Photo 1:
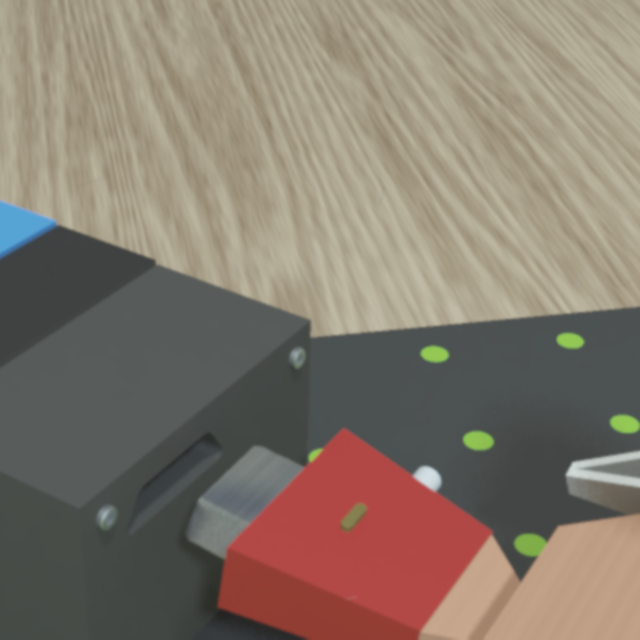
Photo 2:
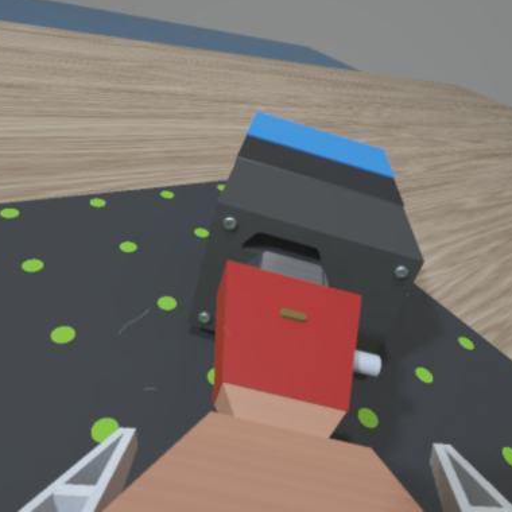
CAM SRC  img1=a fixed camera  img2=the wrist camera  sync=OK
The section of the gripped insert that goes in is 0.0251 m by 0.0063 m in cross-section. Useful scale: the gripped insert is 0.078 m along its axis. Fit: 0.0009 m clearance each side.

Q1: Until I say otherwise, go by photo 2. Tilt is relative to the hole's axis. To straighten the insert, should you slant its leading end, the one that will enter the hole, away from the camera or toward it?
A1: away
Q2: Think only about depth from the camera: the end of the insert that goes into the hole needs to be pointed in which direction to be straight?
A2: Away from the camera
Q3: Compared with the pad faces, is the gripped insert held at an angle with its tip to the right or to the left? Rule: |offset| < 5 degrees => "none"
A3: none
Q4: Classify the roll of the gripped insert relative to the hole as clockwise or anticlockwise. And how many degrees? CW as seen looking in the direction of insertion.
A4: 1.0 degrees clockwise
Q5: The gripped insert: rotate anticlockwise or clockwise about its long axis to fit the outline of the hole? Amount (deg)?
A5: 1.0 degrees anticlockwise
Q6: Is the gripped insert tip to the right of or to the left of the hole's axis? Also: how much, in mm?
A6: 2.3 mm right
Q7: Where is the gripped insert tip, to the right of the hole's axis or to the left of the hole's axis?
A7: Right
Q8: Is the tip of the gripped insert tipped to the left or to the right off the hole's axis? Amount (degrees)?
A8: 0.8 degrees left
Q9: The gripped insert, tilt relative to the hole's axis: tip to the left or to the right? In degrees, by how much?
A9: 0.8 degrees left
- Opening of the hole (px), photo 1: (176, 477)
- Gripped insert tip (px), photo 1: (226, 483)
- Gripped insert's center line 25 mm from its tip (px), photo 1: (353, 549)
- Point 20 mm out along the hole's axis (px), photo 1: (273, 519)
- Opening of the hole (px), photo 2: (284, 250)
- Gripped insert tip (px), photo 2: (290, 265)
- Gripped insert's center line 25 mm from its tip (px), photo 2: (285, 336)
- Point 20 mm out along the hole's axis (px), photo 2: (279, 290)
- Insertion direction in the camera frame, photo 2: [0.07, -0.43, 0.90]
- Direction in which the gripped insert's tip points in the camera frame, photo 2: [0.07, -0.54, 0.84]
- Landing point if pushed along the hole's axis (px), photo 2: (292, 248)
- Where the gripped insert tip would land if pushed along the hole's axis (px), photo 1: (183, 465)
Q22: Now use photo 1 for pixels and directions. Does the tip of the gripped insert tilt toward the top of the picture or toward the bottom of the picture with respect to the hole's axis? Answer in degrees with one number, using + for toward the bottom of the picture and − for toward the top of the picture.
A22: -3.5
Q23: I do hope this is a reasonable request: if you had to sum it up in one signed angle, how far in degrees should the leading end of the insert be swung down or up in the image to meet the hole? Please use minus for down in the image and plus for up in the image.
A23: -3.5°
